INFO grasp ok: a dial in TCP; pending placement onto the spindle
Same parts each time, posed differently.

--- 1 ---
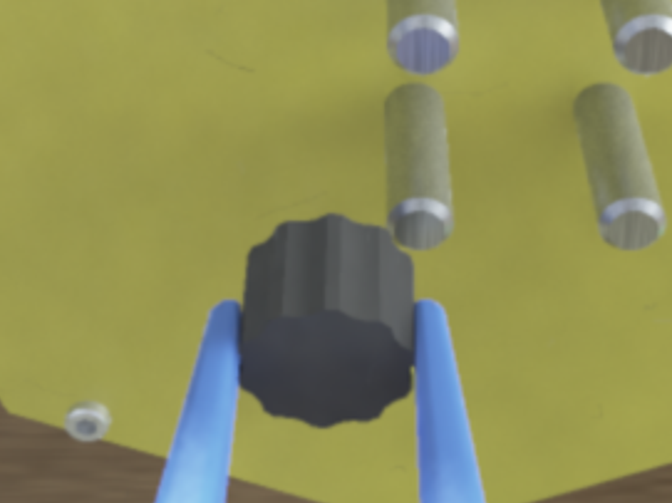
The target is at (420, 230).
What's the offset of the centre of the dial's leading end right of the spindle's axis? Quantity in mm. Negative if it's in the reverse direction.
-10.9

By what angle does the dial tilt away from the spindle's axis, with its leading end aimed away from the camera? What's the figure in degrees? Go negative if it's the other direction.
-6

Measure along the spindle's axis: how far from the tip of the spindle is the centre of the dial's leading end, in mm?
3.8 mm

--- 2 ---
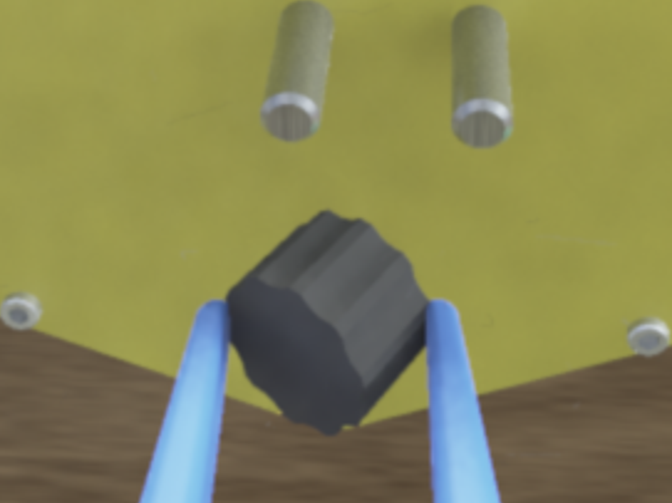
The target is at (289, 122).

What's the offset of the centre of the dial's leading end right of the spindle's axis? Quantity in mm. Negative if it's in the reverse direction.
11.5

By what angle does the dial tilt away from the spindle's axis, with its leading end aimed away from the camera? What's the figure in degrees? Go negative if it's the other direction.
-5

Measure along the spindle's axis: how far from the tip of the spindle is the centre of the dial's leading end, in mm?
24.3 mm

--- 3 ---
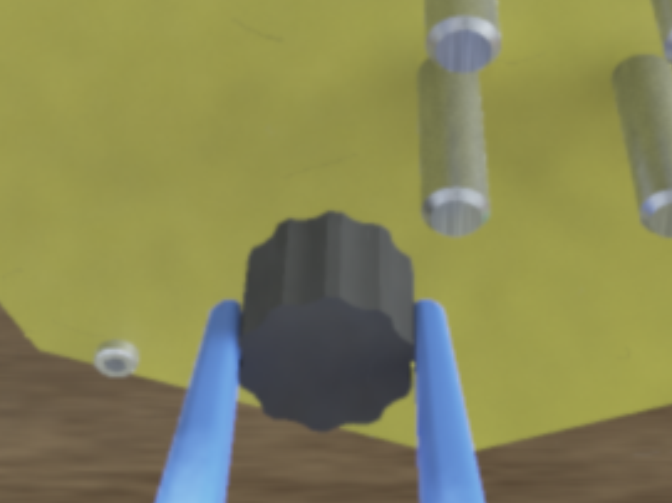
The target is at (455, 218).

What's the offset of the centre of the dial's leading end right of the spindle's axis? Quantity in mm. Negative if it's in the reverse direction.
-15.0

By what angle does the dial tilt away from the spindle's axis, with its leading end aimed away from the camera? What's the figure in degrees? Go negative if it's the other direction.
7

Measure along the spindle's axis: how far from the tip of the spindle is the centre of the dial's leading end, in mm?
2.0 mm

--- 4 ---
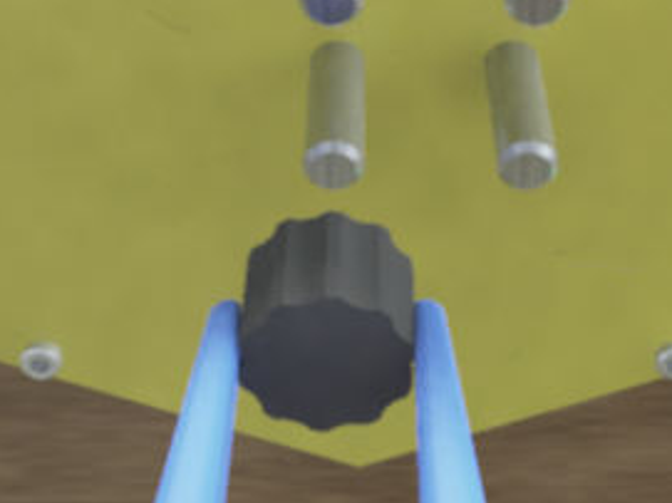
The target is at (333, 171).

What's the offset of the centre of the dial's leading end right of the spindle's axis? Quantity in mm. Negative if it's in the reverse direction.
0.0

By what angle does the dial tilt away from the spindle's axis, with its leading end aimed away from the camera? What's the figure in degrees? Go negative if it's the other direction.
0

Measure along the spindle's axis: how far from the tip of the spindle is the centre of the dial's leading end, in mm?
19.1 mm

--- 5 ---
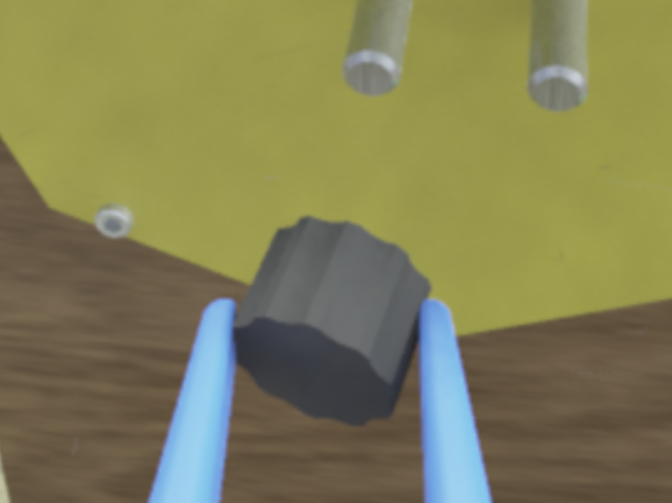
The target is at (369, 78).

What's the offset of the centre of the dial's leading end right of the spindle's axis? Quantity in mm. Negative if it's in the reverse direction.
2.1

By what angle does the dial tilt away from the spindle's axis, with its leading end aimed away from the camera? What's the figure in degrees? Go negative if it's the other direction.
-11

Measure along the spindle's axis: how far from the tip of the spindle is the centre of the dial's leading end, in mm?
32.1 mm

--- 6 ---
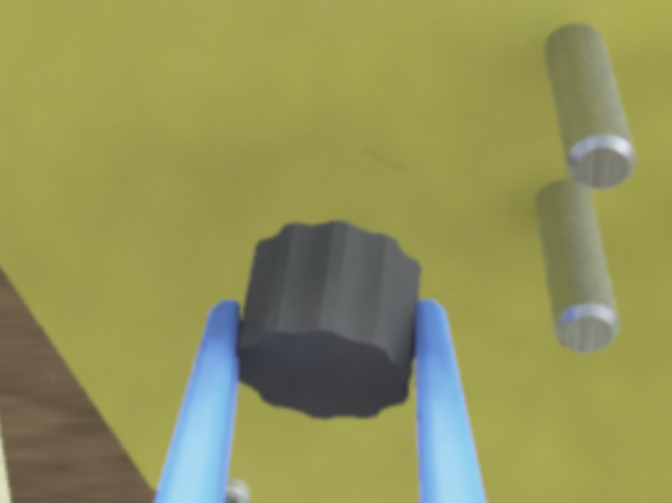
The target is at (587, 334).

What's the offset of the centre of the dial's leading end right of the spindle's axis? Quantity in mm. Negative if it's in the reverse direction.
-29.7

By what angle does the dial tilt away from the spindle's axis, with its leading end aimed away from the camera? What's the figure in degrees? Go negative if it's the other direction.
-15

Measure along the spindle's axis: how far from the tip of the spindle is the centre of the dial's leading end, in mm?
3.3 mm

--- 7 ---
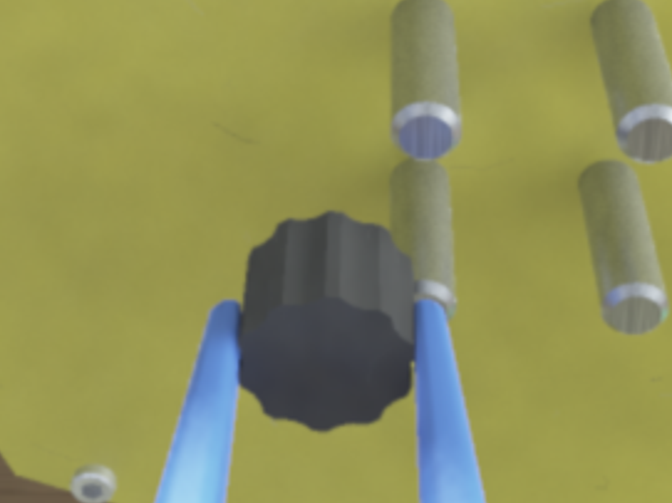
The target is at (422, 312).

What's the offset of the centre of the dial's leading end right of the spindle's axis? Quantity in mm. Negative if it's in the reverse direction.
-11.3

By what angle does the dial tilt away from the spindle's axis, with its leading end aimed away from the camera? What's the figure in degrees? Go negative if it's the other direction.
-1

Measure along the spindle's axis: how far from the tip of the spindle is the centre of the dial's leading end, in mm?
0.4 mm
